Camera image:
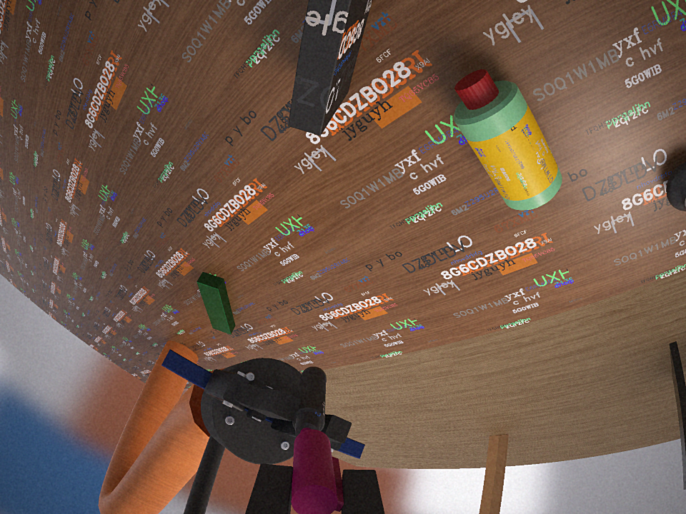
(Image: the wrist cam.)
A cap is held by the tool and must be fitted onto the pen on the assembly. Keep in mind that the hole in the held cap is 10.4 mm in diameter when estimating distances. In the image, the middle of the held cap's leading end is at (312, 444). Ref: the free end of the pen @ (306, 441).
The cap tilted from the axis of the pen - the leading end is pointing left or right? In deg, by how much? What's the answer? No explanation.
3° left

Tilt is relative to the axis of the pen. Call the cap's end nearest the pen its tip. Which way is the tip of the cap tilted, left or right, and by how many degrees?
Left, 3 degrees

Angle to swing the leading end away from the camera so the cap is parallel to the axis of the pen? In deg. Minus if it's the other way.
-1

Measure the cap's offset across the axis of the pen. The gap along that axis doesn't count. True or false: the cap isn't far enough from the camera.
True

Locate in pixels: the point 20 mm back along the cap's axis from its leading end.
(313, 476)

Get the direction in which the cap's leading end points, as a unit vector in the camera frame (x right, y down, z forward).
[-0.09, -0.03, 1.00]

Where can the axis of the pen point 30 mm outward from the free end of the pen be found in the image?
(300, 491)

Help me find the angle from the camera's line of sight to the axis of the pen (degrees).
31

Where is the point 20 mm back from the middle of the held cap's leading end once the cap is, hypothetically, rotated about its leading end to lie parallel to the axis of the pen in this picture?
(309, 476)

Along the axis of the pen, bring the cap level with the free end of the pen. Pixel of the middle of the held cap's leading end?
(312, 440)

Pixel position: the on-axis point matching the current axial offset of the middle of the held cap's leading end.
(305, 445)
